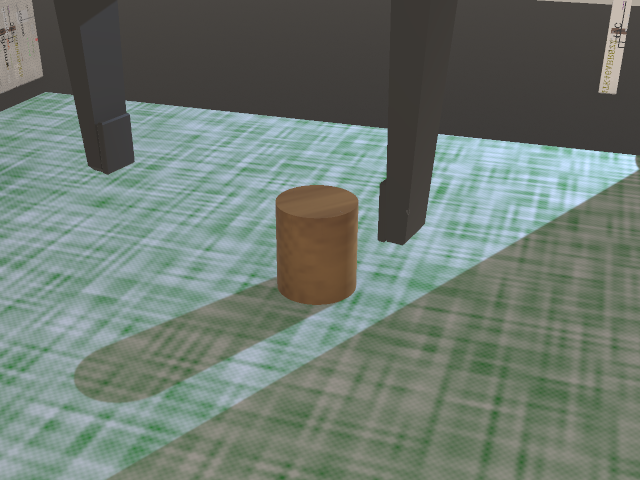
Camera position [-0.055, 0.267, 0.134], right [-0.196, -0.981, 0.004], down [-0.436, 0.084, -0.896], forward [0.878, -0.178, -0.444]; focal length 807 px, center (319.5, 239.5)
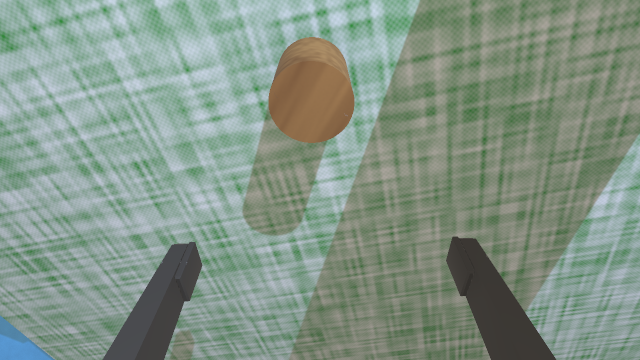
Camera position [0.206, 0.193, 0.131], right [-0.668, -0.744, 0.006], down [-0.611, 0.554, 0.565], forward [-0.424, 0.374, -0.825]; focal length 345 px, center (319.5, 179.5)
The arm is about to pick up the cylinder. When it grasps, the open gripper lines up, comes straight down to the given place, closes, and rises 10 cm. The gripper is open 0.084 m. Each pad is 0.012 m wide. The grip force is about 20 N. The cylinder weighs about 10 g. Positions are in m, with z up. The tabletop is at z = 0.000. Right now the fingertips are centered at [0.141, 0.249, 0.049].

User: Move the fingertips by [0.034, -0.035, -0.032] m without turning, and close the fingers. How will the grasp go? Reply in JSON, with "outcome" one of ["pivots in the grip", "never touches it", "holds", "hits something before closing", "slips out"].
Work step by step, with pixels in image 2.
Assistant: Open fingertips: [206, 80] and [457, 75]
Their height above the table: 0.017 m
Way in: clear.
The fingers overlap it by 0.014 m from their tips.
Width at the pads: 0.026 m
Once gripped, the pads press on it head-on.
Weight: about 10 g
Center of mass: [312, 87], 0.004 m horizontally from the middle of where it's gripped
The pads can hold that.
Answer: {"outcome": "holds"}
